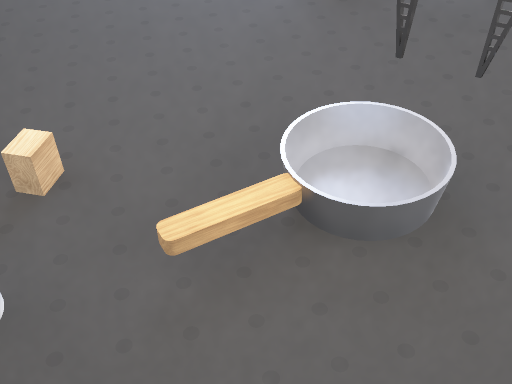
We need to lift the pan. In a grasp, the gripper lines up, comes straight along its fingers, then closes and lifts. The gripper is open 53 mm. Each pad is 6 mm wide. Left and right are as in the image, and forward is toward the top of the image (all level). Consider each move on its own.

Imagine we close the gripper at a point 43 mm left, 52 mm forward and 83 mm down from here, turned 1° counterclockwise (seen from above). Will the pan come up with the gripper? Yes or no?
No

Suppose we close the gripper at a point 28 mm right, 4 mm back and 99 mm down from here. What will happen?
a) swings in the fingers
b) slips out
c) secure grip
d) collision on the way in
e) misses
d

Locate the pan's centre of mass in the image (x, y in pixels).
[354, 178]
